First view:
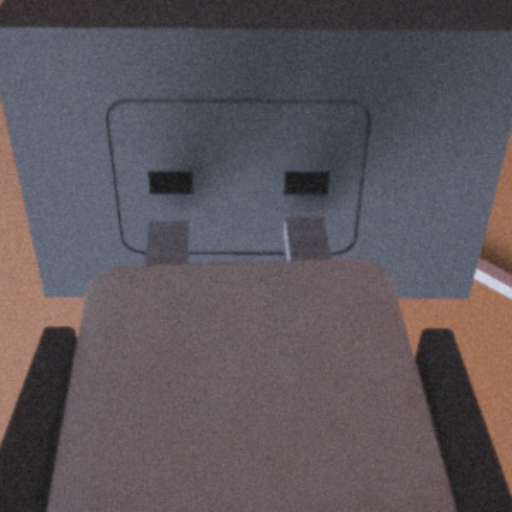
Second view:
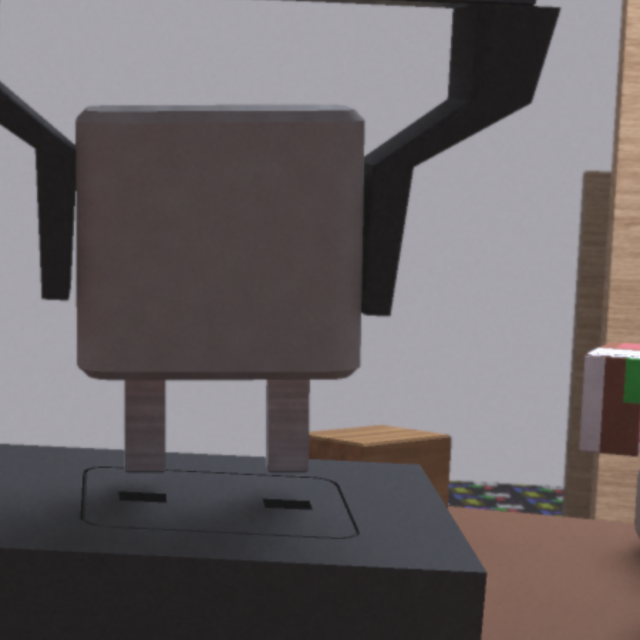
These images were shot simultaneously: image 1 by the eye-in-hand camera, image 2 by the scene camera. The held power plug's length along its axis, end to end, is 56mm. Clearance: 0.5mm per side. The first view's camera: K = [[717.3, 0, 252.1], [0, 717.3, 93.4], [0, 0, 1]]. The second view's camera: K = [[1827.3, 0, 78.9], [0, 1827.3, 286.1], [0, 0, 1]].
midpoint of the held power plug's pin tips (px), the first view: (236, 225)
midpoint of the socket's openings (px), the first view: (238, 182)
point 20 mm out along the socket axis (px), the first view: (236, 276)
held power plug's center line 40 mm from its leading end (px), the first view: (248, 467)
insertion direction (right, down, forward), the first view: [0.00, -0.54, 0.84]
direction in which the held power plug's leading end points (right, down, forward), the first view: [-0.05, -0.56, 0.83]
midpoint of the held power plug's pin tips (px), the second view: (215, 470)
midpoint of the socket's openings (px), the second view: (215, 500)
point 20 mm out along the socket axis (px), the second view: (223, 372)
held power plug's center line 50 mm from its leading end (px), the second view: (217, 148)
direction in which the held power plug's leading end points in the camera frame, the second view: [0.01, 0.99, 0.15]
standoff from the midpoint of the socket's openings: 2.8 mm
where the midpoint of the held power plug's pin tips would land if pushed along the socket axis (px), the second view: (214, 488)
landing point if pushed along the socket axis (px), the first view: (236, 214)
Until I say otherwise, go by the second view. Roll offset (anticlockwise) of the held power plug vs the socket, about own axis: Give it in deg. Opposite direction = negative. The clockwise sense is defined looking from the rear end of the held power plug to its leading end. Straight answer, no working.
0
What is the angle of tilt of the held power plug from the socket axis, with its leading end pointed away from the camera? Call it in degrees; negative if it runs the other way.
-1
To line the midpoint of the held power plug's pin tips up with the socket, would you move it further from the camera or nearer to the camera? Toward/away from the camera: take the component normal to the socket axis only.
nearer
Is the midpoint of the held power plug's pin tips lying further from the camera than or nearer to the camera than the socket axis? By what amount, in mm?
further, 6.8 mm
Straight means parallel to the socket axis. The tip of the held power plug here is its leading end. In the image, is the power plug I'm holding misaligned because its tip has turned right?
Yes
